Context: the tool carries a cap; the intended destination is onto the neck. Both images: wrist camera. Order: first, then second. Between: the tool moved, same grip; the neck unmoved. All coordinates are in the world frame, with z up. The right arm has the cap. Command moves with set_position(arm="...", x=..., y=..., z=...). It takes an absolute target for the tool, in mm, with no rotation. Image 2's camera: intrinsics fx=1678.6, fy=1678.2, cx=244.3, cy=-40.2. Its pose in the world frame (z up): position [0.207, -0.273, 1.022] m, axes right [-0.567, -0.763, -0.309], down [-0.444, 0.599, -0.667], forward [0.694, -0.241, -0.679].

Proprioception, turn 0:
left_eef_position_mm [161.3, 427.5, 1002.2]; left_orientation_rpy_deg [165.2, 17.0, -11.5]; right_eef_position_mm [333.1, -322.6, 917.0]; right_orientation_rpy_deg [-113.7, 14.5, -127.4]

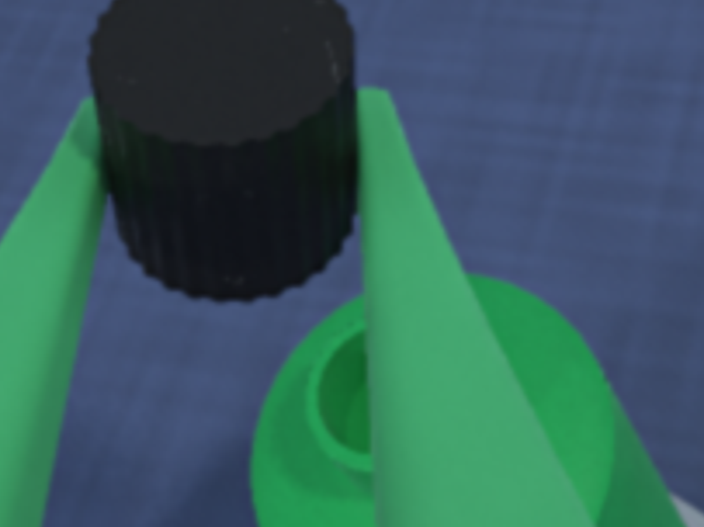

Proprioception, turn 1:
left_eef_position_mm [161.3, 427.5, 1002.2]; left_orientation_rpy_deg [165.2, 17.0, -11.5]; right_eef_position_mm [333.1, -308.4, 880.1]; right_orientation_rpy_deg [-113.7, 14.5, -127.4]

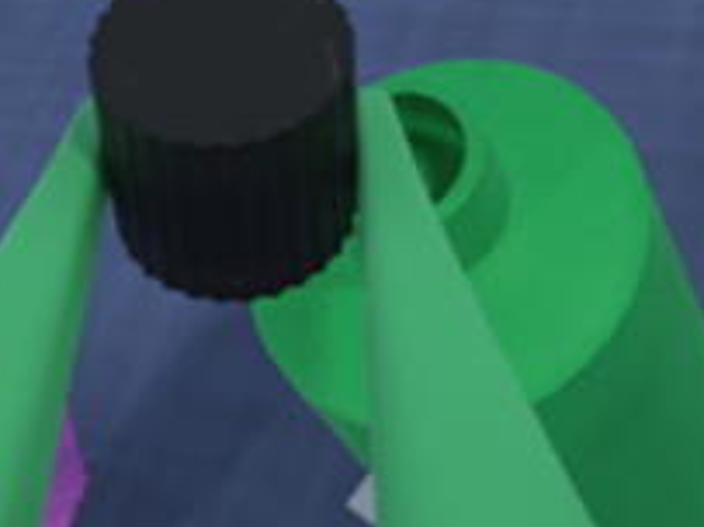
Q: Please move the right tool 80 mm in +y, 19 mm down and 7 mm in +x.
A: set_position(arm="right", x=340.1, y=-228.4, z=861.1)
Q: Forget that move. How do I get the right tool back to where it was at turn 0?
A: set_position(arm="right", x=333.1, y=-322.6, z=917.0)
